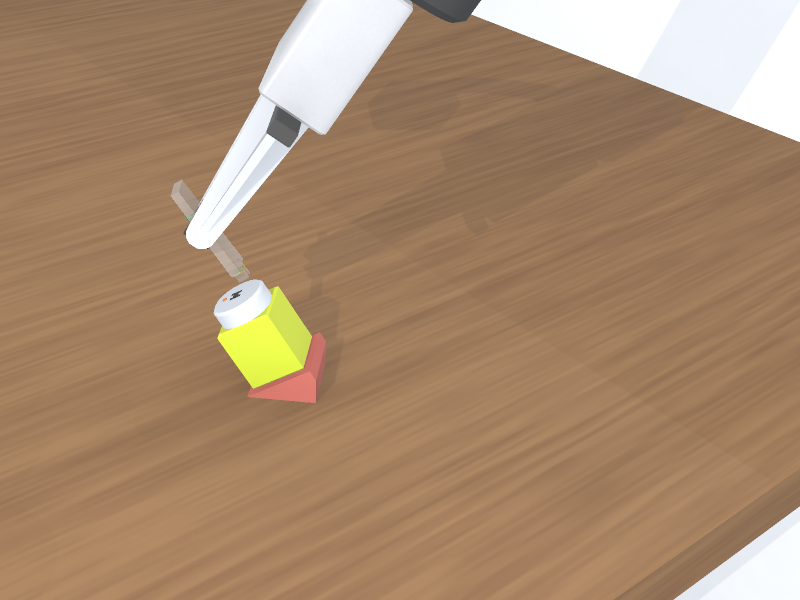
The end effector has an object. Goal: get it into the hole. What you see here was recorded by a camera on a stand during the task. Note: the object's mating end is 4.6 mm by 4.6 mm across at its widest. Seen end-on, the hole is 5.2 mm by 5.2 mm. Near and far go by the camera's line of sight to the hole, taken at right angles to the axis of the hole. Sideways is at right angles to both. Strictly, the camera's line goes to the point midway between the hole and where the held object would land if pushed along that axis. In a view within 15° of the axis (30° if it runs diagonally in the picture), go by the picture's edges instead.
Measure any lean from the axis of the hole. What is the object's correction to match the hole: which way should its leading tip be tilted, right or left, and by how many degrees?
Left, 2.8 degrees

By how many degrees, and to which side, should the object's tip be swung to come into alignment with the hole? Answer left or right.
2.8 degrees, left

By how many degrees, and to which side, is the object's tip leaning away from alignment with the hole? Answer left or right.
2.8 degrees, right

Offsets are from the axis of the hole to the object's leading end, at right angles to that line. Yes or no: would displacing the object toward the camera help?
Yes

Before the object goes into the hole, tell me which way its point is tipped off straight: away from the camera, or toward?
Away

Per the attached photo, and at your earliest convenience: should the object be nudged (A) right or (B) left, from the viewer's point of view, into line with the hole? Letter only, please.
B
